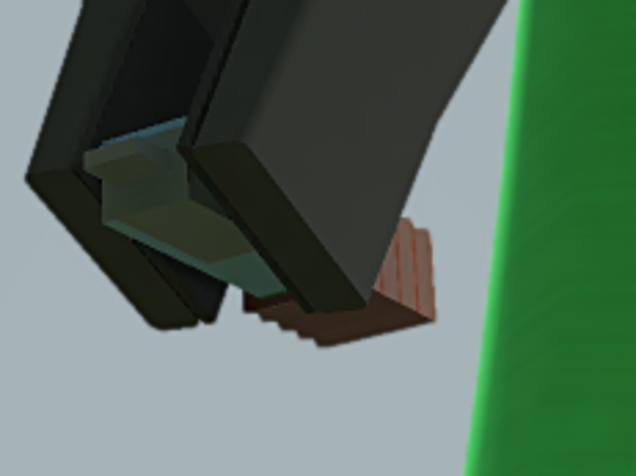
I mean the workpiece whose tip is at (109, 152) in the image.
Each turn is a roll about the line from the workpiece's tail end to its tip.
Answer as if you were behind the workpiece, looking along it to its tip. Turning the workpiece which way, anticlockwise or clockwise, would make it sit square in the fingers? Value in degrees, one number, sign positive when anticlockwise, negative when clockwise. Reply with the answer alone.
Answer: 7.2
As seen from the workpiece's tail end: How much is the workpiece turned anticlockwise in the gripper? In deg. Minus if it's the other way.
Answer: -7.2
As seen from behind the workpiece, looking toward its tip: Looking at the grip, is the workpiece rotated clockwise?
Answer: Yes
